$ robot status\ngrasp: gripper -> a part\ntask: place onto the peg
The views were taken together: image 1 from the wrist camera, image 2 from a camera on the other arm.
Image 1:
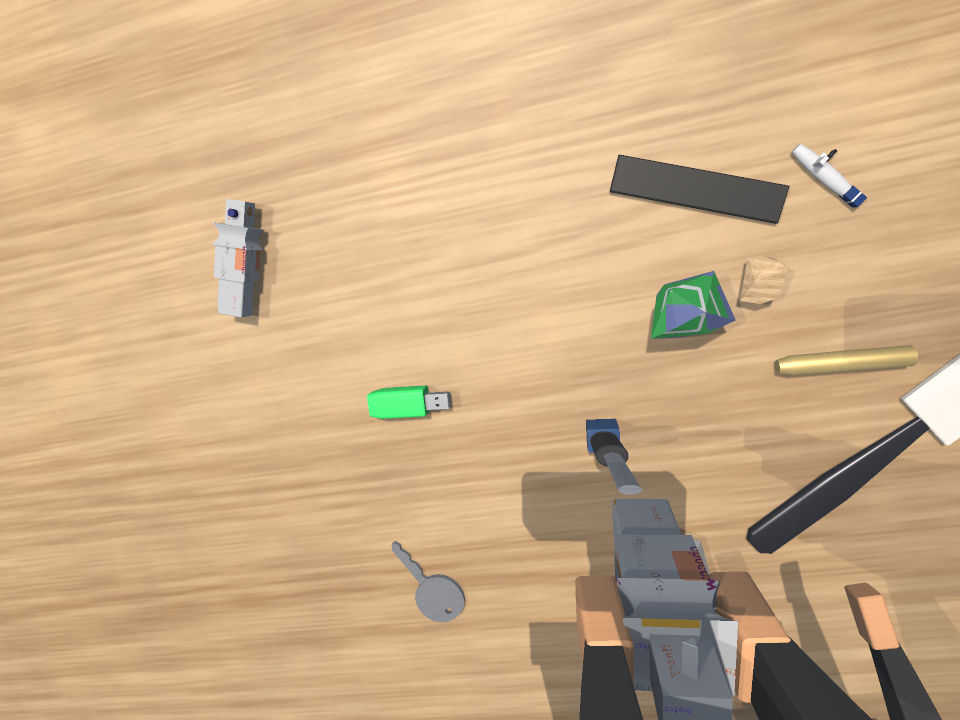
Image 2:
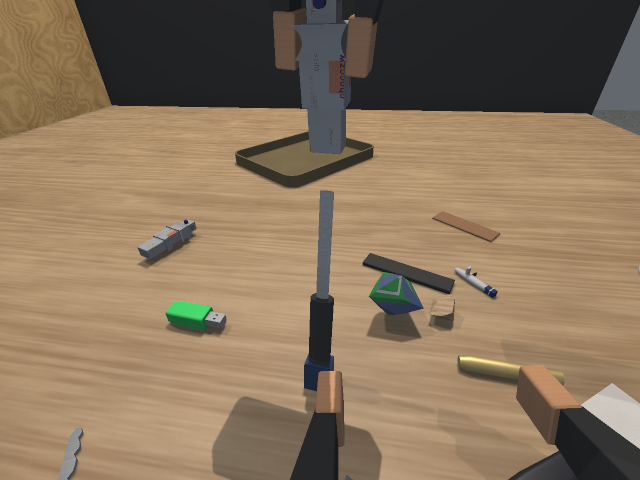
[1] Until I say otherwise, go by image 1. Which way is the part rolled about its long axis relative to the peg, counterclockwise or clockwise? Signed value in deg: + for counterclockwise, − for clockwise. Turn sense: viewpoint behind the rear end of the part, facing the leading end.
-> 0
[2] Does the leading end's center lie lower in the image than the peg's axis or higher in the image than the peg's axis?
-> Lower
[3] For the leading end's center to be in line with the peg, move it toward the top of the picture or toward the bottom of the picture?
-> Up
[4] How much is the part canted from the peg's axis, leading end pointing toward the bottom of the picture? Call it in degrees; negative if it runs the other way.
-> -16
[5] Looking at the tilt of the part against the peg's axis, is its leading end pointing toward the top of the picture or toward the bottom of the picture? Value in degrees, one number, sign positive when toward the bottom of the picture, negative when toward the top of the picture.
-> -16
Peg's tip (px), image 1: (630, 489)
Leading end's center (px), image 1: (640, 515)
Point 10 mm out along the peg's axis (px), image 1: (634, 498)
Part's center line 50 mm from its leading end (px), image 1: (685, 680)
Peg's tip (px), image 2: (327, 191)
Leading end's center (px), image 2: (327, 148)
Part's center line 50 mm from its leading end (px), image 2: (324, 4)
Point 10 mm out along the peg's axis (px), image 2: (328, 169)
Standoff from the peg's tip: 19.2 mm
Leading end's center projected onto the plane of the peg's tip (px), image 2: (326, 192)
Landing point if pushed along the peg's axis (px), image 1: (630, 497)
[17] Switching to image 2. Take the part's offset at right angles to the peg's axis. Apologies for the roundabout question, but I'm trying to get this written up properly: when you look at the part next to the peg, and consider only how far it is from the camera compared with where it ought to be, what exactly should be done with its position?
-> Move it farther from the camera
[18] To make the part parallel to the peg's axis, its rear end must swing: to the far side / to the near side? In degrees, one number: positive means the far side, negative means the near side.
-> 15
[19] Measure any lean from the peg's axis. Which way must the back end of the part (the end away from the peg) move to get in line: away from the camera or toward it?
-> Away from the camera
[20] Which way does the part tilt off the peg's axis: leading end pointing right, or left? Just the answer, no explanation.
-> Right
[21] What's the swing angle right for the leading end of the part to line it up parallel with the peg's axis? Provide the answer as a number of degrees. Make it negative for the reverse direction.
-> -4
